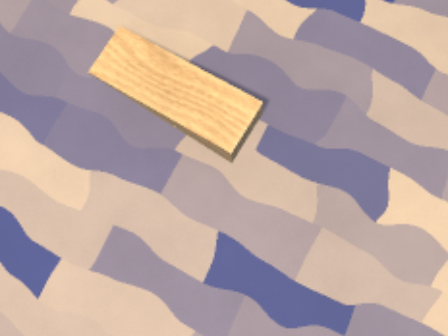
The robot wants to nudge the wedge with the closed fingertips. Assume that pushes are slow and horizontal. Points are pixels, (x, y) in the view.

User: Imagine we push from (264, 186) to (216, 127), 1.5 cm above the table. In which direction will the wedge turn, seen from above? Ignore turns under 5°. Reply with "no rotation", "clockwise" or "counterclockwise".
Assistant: no rotation
